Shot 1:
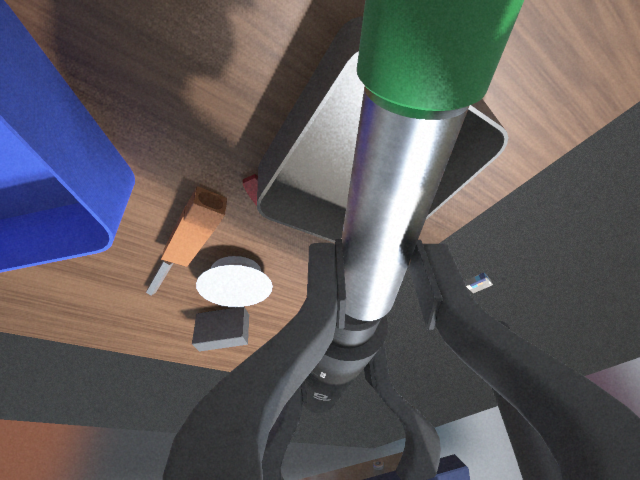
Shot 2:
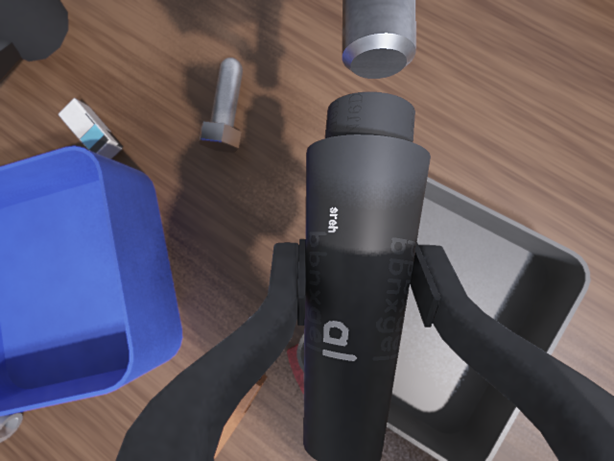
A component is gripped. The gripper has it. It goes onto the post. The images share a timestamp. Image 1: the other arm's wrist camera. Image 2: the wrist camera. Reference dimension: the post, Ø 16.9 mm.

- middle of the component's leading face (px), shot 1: (351, 299)
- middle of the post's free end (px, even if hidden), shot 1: (362, 297)
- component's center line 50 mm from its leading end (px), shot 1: (327, 367)
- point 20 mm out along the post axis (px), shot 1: (354, 331)
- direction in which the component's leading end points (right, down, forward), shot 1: [0.13, -0.67, -0.73]
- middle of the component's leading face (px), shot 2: (370, 112)
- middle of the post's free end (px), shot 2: (378, 64)
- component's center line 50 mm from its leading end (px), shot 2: (352, 318)
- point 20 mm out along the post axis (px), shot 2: (378, 148)
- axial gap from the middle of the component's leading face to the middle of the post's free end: 0.92 cm
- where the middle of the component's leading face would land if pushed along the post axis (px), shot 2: (370, 76)
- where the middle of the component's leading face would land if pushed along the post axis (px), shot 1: (354, 282)
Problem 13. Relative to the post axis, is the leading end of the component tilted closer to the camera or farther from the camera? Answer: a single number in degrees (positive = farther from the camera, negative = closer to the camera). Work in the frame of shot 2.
1.1
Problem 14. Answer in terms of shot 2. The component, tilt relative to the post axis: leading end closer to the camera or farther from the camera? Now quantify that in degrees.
farther, 1.1°
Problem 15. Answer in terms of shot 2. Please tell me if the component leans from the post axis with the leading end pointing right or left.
right
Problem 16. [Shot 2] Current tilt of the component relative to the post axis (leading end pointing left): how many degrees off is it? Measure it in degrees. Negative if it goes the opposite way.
-4.6
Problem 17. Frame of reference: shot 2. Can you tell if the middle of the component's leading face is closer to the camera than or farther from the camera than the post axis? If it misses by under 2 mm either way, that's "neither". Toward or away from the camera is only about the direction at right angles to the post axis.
farther
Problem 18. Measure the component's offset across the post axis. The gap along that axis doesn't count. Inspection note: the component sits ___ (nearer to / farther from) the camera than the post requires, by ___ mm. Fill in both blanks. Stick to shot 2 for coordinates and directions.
Farther from, 5.1 mm
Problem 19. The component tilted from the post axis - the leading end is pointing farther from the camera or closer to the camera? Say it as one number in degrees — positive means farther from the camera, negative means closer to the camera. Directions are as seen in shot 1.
2.4
